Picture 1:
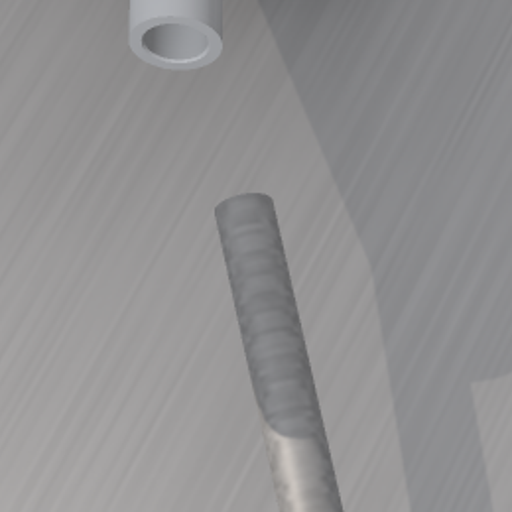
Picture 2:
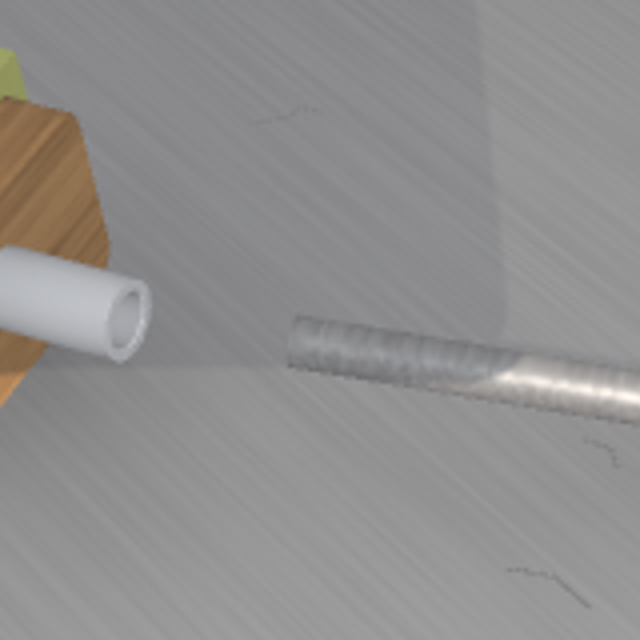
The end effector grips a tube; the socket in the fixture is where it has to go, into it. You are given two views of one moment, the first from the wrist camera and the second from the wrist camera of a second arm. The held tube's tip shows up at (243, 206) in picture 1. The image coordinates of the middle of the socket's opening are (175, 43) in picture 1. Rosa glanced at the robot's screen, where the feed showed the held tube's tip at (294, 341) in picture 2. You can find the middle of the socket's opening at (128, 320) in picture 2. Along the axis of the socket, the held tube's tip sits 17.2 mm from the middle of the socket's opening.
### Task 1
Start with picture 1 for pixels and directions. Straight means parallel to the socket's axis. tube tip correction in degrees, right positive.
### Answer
11.9
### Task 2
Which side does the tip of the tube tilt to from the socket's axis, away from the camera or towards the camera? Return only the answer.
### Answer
towards
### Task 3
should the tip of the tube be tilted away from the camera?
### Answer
yes
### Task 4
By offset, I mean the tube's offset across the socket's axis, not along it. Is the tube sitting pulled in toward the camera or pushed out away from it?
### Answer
Pushed out away from the camera, 2.8 mm.
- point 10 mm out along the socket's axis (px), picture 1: (174, 128)
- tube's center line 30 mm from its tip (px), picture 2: (551, 383)
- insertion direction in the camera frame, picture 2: [-0.92, -0.25, 0.31]
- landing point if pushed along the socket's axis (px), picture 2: (163, 305)
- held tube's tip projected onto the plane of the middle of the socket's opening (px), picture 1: (244, 62)
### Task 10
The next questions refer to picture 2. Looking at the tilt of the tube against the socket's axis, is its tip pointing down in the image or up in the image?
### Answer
down
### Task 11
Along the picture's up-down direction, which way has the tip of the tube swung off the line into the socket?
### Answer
Downward
